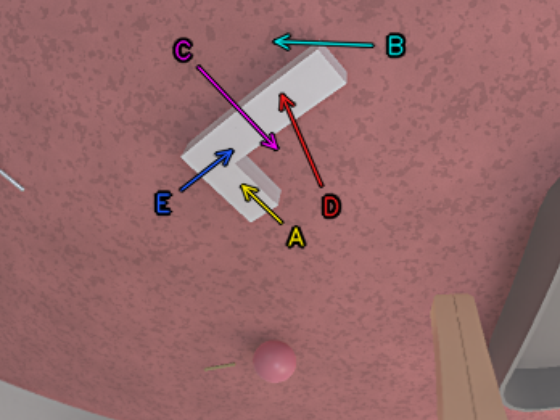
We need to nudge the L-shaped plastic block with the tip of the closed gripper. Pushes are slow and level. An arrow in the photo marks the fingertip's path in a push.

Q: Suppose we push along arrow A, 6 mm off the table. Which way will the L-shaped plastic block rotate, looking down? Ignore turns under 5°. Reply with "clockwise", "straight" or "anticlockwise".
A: clockwise
